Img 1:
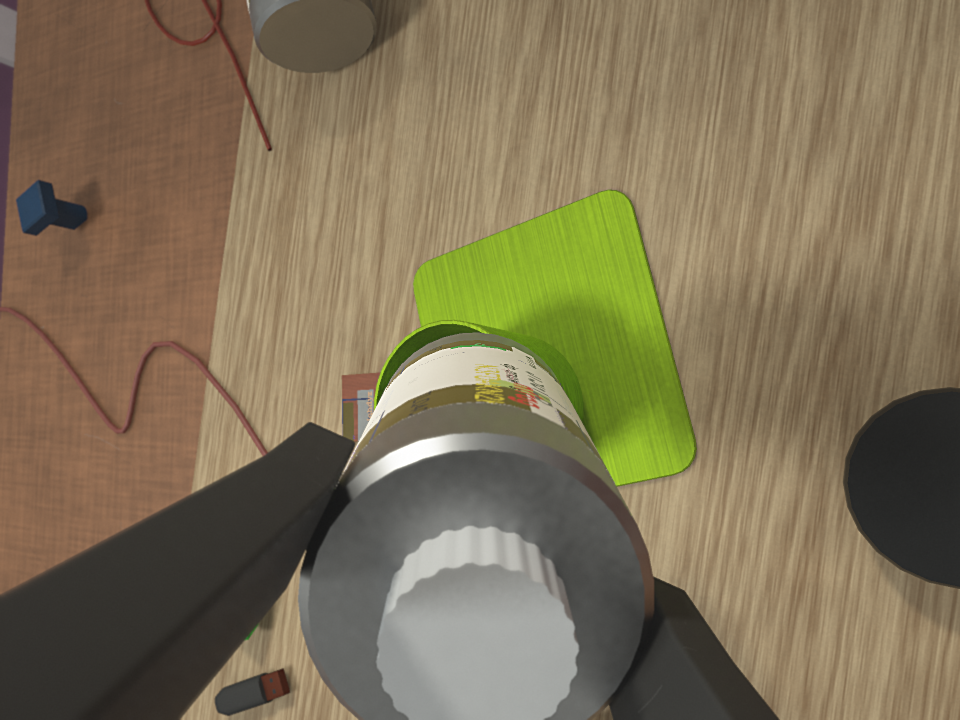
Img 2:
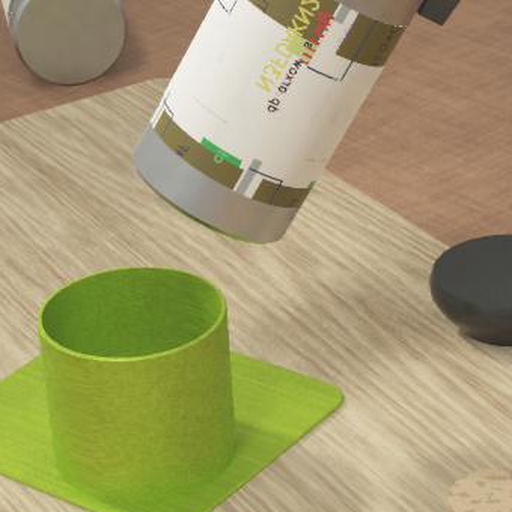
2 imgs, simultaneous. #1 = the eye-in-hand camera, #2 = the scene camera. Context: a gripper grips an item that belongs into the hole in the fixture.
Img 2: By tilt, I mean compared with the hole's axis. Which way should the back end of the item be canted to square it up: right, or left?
It should be canted left.

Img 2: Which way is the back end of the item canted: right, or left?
It's canted right.

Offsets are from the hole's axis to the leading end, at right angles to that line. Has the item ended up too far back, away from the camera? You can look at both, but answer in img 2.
Yes

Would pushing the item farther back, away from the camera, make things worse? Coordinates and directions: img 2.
Yes

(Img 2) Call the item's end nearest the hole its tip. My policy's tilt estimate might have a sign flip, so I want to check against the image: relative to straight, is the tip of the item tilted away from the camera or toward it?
The tip is tilted toward the camera.
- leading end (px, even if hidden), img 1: [474, 426]
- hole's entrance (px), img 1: [445, 407]
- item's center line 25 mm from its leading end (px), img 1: [474, 452]
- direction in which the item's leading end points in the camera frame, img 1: [-0.01, -0.19, 0.98]
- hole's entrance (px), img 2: [131, 310]
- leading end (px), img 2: [205, 198]
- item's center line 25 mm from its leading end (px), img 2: [242, 133]
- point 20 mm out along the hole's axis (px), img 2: [126, 257]
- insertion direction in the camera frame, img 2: [0.08, 0.84, 0.53]
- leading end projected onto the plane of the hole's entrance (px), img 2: [212, 285]
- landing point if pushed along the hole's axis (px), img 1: [521, 424]
